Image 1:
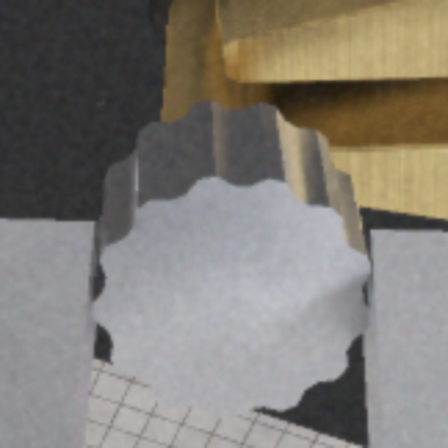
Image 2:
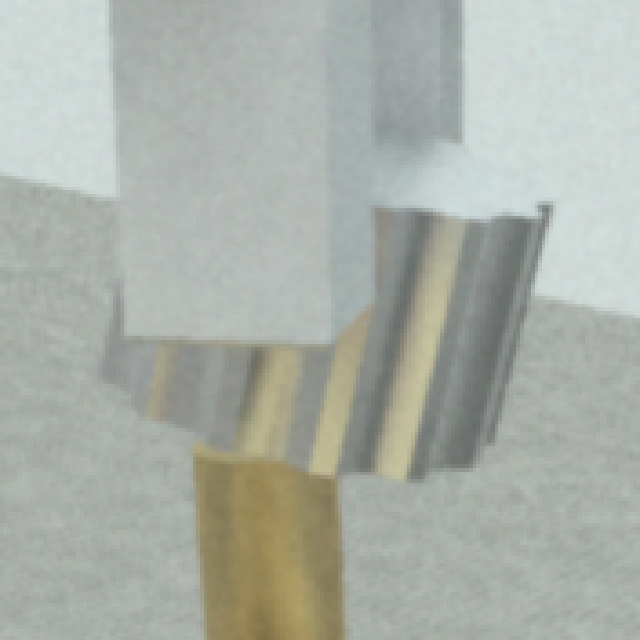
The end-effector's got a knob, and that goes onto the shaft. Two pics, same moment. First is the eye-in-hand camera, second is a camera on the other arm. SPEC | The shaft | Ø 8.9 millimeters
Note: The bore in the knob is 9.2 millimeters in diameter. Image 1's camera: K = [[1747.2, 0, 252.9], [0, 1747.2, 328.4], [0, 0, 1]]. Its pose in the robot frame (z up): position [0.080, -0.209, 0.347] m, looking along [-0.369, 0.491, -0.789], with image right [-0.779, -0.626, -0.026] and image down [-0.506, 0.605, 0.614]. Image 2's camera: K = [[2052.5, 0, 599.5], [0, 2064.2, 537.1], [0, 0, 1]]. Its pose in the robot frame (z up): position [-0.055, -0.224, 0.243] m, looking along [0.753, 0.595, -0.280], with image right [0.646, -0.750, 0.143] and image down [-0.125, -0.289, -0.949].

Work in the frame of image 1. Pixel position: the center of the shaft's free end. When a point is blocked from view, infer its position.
(202, 215)
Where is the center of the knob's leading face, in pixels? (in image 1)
(227, 218)
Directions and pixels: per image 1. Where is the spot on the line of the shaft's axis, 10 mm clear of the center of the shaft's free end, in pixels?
(199, 290)
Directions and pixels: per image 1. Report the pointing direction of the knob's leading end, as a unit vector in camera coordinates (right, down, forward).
[-0.04, -0.52, 0.85]
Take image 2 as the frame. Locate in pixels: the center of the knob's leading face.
(298, 400)
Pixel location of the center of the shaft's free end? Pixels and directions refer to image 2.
(264, 444)
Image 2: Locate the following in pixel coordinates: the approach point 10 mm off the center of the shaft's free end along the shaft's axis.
(255, 282)
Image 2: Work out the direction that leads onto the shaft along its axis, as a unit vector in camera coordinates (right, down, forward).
[0.01, 0.96, 0.30]
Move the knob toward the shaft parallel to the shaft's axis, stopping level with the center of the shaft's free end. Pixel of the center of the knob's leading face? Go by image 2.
(301, 454)
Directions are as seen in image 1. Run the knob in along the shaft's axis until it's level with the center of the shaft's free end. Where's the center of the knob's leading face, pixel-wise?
(228, 194)
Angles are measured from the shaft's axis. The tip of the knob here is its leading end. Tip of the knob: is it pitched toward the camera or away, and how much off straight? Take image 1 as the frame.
Away, 15.4°
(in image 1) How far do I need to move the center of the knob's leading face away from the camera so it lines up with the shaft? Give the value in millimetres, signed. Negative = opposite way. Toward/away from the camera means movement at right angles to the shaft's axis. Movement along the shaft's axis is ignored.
3
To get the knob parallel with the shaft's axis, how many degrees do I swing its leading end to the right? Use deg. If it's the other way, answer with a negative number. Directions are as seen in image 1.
2.3
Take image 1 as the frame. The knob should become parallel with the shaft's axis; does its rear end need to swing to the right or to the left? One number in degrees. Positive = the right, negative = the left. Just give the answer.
-2.3
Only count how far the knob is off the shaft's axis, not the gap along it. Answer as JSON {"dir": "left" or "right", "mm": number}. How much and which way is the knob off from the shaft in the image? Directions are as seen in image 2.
{"dir": "right", "mm": 2}
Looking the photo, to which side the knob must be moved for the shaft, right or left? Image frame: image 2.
Left
